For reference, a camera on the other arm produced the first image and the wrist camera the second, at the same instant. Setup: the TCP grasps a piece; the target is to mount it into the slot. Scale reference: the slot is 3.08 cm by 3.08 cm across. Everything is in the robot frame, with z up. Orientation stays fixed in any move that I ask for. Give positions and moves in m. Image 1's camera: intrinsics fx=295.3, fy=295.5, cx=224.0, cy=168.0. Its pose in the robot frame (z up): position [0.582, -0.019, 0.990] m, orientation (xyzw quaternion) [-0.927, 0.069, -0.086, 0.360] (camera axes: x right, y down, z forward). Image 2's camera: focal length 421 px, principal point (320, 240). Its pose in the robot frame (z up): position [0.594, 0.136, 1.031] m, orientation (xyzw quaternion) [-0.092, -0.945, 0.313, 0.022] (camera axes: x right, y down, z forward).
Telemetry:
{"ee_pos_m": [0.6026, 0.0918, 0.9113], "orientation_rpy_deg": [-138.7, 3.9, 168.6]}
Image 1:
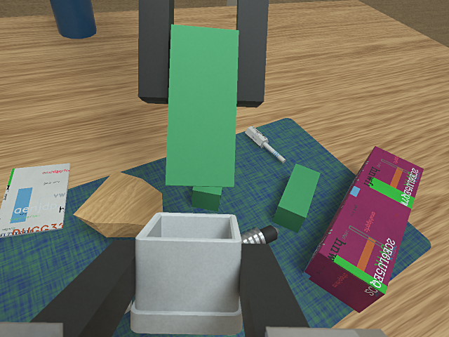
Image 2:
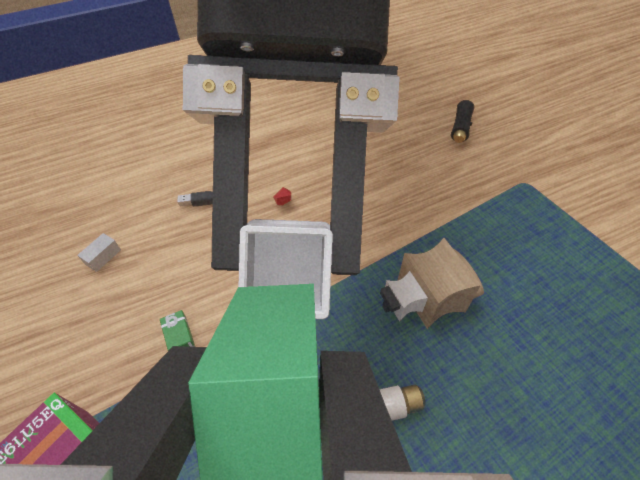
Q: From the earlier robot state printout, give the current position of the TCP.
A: [0.6026, 0.0918, 0.9113]
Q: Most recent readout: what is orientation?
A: [-138.7, 3.9, 168.6]
